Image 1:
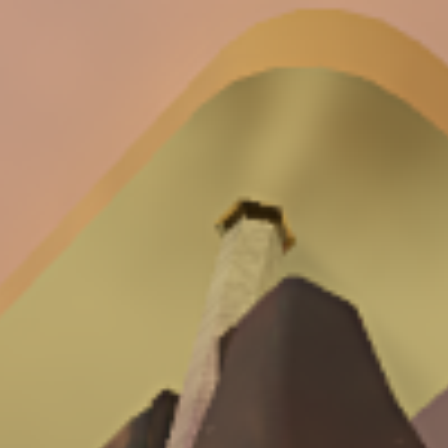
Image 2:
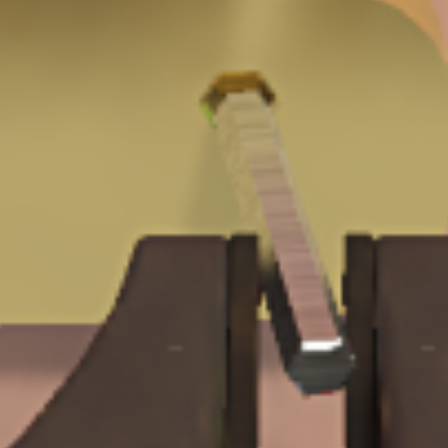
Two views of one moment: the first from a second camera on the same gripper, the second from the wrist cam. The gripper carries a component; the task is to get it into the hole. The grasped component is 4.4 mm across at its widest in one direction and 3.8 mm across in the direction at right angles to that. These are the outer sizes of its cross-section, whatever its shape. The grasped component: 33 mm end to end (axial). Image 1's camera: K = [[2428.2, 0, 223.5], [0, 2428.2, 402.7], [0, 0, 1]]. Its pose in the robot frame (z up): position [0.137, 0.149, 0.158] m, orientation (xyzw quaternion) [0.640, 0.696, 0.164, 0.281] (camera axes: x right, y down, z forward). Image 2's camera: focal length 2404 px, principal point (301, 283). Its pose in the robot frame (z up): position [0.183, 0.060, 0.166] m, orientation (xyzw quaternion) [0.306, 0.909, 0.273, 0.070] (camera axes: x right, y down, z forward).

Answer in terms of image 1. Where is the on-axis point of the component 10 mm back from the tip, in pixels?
(237, 309)
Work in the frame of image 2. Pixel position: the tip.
(242, 114)
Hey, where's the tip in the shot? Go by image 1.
(253, 242)
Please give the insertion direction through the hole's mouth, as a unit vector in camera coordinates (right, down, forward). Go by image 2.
[-0.04, -0.54, 0.84]
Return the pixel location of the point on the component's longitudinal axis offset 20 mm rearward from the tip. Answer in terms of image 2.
(286, 257)
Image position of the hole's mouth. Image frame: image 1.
(255, 232)
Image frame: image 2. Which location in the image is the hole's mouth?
(239, 104)
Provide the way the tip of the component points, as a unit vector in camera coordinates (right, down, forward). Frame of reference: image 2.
[-0.16, -0.52, 0.84]
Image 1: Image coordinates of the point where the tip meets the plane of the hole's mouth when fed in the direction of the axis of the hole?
(257, 231)
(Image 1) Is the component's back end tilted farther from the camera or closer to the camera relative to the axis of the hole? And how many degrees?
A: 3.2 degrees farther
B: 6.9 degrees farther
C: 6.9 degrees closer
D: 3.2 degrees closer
C
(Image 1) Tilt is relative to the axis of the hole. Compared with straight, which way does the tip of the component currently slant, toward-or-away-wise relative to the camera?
Away from the camera
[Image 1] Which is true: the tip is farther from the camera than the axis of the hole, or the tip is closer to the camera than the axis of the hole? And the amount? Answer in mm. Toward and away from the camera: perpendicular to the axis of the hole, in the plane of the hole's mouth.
0.2 mm closer
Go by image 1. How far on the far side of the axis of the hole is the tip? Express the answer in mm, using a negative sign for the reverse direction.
-0.2
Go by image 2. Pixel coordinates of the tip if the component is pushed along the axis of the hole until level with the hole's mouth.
(242, 104)
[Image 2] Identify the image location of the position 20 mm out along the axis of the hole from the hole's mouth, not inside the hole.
(244, 252)
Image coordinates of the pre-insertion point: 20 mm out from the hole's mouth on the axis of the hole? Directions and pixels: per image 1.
(202, 397)
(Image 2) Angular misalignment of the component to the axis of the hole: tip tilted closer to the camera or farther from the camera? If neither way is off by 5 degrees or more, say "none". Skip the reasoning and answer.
none
